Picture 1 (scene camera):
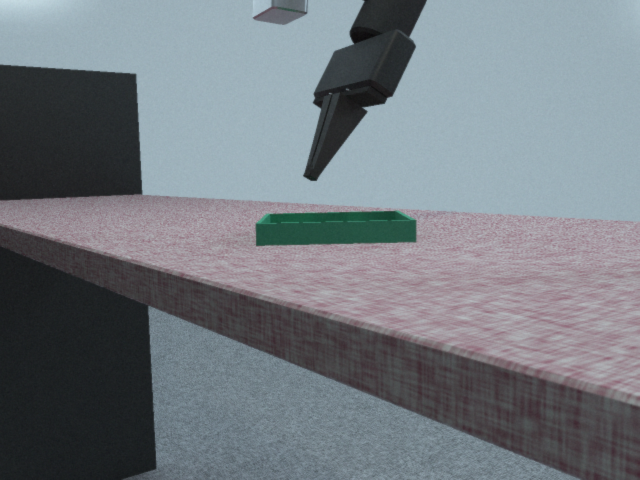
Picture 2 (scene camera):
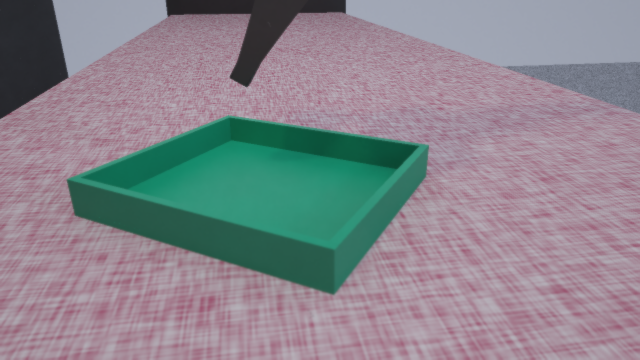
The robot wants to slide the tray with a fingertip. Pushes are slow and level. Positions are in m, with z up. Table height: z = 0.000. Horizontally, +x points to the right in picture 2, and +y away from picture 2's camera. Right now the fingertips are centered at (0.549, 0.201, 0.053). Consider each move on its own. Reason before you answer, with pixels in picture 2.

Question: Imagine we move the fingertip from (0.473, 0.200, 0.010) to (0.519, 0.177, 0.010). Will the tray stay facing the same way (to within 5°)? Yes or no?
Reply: Center of mass: (265, 185)
Path: (105, 161) to (179, 178)
Looking along the push, its line passes 0.020 m right of the center of mass.
Pushing on the right turns it counterclockwise.
Answer: No

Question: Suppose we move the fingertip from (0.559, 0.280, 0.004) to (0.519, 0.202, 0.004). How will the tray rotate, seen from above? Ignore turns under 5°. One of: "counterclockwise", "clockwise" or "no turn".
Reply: Center of mass: (265, 185)
Path: (276, 127) to (192, 168)
Looking along the push, its line passes 0.049 m right of the center of mass.
Pushing on the right turns it counterclockwise.
Answer: counterclockwise

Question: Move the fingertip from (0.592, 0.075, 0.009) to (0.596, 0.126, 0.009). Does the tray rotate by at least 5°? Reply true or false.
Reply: Center of mass: (265, 185)
Path: (330, 314) to (337, 229)
Looking along the push, its line passes 0.038 m right of the center of mass.
Pushing on the right turns it counterclockwise.
Answer: true

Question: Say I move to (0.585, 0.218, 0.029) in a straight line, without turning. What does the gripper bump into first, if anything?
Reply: Path of the gripper's tip: (240, 80) to (313, 116)
Height above the table: 0.053 m to 0.029 m
Nothing is in the way.
Answer: Nothing

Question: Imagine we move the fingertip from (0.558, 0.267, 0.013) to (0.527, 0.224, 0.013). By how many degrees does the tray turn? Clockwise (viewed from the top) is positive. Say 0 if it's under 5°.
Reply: Center of mass: (265, 185)
Path: (274, 120) to (214, 141)
Looking along the push, its line passes 0.054 m right of the center of mass.
Pushing on the right turns it counterclockwise.
Answer: -20

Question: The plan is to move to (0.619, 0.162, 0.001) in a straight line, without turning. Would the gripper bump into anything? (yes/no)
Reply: Path of the gripper's tip: (240, 80) to (383, 205)
Height above the table: 0.053 m to 0.001 m
After 0.082 m, a finger hits the tray at (392, 175).
Answer: yes

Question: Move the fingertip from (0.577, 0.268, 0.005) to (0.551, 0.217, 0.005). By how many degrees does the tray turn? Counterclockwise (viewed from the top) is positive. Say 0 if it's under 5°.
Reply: Center of mass: (265, 185)
Path: (302, 131) to (254, 158)
Looking along the push, its line passes 0.027 m right of the center of mass.
Pushing on the right turns it counterclockwise.
Answer: 11

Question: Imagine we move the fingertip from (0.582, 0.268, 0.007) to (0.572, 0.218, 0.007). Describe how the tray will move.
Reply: Center of mass: (265, 185)
Path: (309, 128) to (290, 154)
Looking along the push, its line passes 0.003 m left of the center of mass.
That leaves almost no lever to turn it.
Answer: It slides along with almost no turn.
